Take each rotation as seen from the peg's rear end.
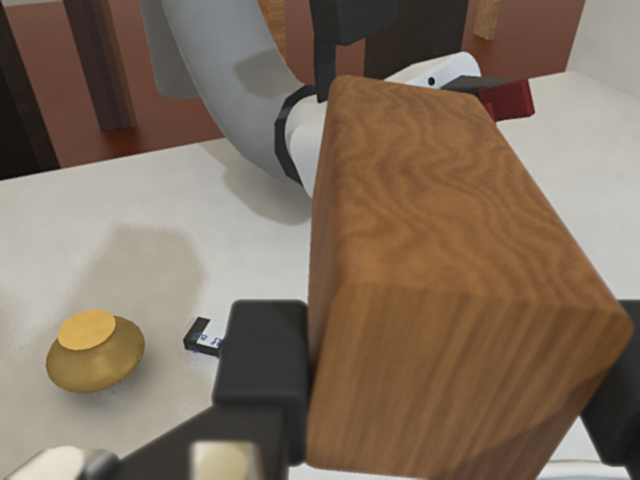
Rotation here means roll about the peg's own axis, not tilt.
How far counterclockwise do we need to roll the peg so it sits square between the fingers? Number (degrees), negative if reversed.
9
